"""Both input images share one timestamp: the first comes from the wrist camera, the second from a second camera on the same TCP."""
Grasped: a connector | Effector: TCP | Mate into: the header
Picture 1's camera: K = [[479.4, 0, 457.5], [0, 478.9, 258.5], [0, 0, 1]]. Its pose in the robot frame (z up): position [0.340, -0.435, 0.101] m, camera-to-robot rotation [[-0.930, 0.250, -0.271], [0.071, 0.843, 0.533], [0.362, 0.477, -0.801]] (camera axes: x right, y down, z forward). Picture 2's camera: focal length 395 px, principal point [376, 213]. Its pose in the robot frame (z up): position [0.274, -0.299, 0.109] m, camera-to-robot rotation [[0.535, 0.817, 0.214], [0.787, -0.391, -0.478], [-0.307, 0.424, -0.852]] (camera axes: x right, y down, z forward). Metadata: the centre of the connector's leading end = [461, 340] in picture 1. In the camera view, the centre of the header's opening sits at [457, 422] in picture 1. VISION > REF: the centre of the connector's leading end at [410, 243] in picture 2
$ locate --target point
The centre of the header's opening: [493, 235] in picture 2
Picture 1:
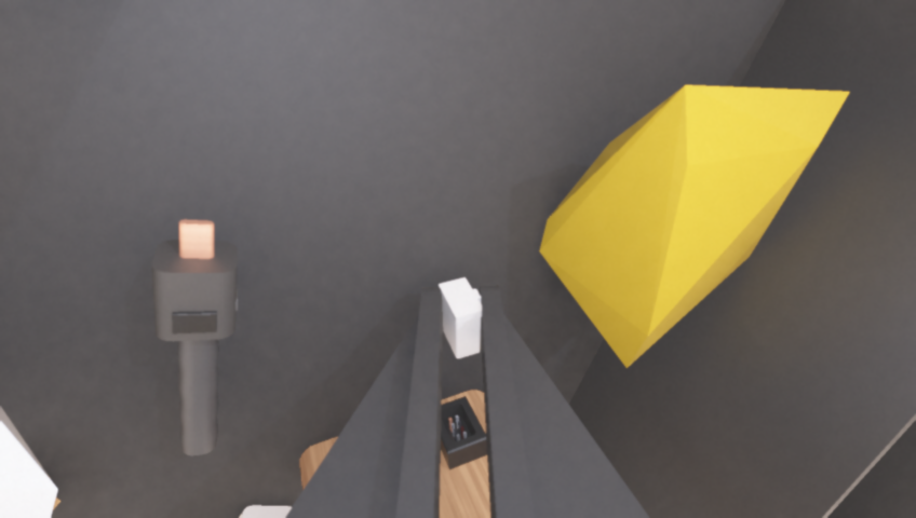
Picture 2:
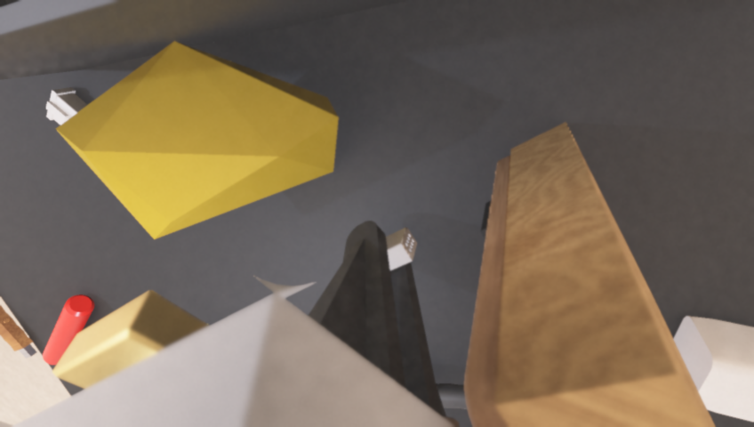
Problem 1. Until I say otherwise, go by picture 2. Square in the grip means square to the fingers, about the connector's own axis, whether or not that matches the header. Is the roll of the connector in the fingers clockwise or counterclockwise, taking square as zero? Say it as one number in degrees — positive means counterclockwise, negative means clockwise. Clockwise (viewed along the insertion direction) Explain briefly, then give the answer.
Across its leading end, its midline runs from [404, 234] to [415, 251]
Square in the fingers, that would run from [404, 236] to [415, 249]
So it's rolled about 20° counterclockwise
=> 20
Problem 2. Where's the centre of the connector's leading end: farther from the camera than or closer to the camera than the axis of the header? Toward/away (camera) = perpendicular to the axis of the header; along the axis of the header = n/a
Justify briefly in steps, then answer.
Picture 2: leading end at [410, 243], header at [493, 235]
Picture 1: leading end at [461, 340], header at [457, 422]
Let g be the gap along the axis, d the offset away from picture 2's camera, and s the offset downward in picture 2
s ≈ -6.5 mm
In picture 2 it looks 22.6 mm out along the axis: 0.97 g - 0.26 d - 0.01 s = 22.6
In picture 1 it looks 20.0 mm out along the axis: 0.63 g + 0.61 d - 0.48 s = 20.0
Solving: g = 24.0 mm, d = 2.9 mm
=> Farther
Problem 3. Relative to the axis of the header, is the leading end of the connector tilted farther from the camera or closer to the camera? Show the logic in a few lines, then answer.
Leading end at [410, 243]
10 mm back along its center line: [381, 256]
If it were straight, that would be at [382, 254]
The difference has a component of 1.9 px closer to the camera
At about 1.67 px/mm, that's 1.9 / 1.67 = 1.1 mm
Its tail end leans asin(1.1 / 10) = 6° that way, so its leading end points farther from the camera
=> Farther
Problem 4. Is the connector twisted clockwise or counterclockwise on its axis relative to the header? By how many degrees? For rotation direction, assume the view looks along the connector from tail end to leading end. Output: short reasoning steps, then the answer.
Across its leading end, its midline runs from [404, 234] to [415, 251]
Matched to the header, that would run from [404, 234] to [415, 252]
So it's rolled about 1° clockwise
=> Clockwise, 1°
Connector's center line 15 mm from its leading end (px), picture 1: [460, 298]
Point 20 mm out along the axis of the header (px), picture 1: [451, 370]
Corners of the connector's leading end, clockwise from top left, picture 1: [442, 329], [465, 323], [480, 352], [456, 359]
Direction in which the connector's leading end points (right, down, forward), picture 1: [0.01, 0.79, 0.62]
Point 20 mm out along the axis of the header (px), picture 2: [426, 261]
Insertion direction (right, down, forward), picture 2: [0.79, -0.39, -0.48]
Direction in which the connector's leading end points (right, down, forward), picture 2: [0.83, -0.42, -0.37]
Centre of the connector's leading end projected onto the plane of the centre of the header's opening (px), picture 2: [485, 210]
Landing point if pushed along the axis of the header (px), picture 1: [466, 403]
